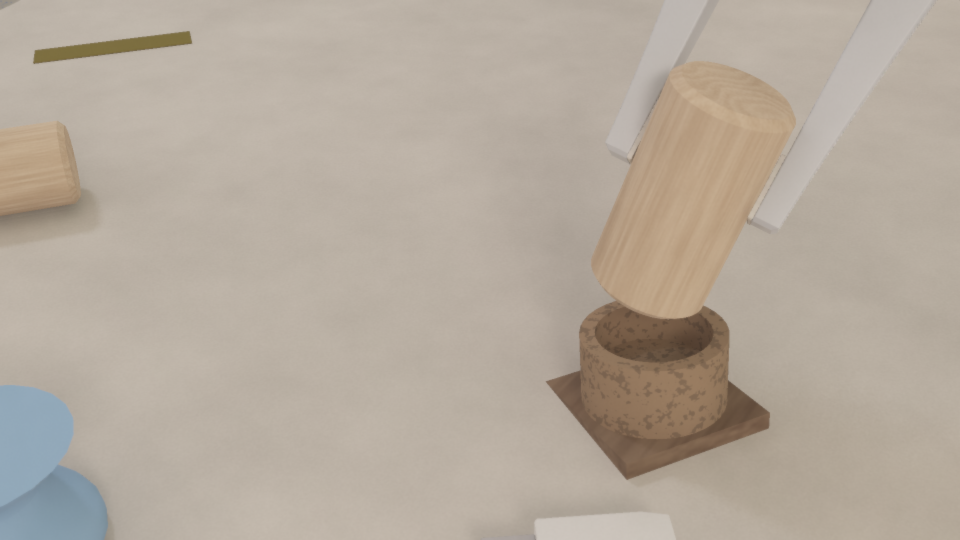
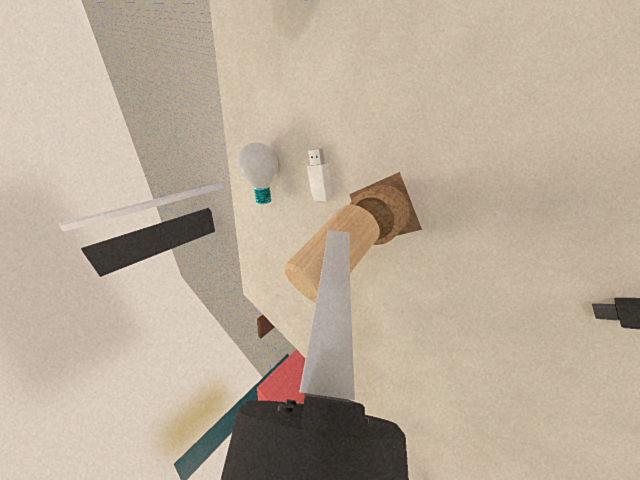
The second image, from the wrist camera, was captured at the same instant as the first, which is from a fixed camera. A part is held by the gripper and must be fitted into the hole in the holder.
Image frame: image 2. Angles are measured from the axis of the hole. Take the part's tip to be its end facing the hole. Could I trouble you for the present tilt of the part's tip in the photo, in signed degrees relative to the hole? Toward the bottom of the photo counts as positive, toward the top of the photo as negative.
-21°

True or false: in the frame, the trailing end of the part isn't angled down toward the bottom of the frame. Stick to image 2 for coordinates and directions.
False

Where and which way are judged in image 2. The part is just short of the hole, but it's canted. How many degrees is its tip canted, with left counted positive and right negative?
-6°

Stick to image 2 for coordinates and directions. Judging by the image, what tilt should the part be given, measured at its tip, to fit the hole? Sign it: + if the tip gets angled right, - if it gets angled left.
-6°

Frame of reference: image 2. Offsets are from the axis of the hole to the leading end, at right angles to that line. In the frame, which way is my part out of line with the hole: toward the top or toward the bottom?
top

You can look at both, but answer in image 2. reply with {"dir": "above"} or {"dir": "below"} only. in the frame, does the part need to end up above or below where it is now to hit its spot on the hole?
{"dir": "below"}

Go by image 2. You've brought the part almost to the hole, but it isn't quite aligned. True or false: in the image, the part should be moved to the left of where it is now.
False

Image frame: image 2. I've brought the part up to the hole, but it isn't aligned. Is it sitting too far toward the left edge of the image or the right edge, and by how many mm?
The left edge, 2.1 mm
